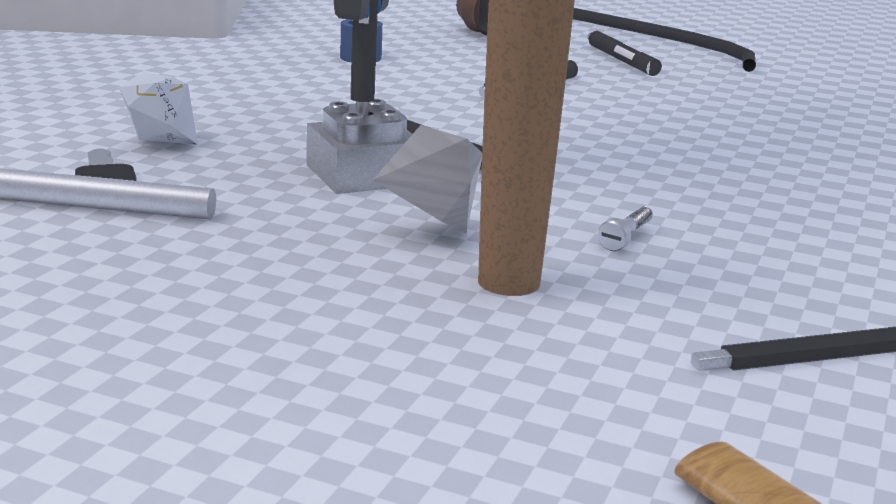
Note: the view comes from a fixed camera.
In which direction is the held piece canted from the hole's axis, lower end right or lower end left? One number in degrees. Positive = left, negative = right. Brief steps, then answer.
Lower end at (361, 114)
30 mm back along its center line: (364, 23)
If it were straight, that would be at (364, 24)
The difference has a component of 0.4 px right
At about 3.12 px/mm, that's 0.4 / 3.12 = 0.1 mm
Its back end leans asin(0.1 / 30) = 0° that way
=> 0

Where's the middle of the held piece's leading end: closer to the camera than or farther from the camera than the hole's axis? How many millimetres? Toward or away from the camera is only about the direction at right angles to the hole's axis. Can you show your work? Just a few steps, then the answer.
Lower end at (361, 114), hole at (366, 113)
Gap along the axis ≈ 0.2 mm
Pushed straight in, it lands at (361, 114)
Its miss has a component of 1.4 px closer to the camera
Scale that way ≈ 0.88 px/mm
Offset = 1.4 / 0.88 = 1.6 mm
=> closer, 1.6 mm
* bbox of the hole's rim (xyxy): [359, 111, 373, 115]
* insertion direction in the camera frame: [-0.05, 0.92, 0.39]
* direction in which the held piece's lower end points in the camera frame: [-0.06, 0.94, 0.35]
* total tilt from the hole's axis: 3°
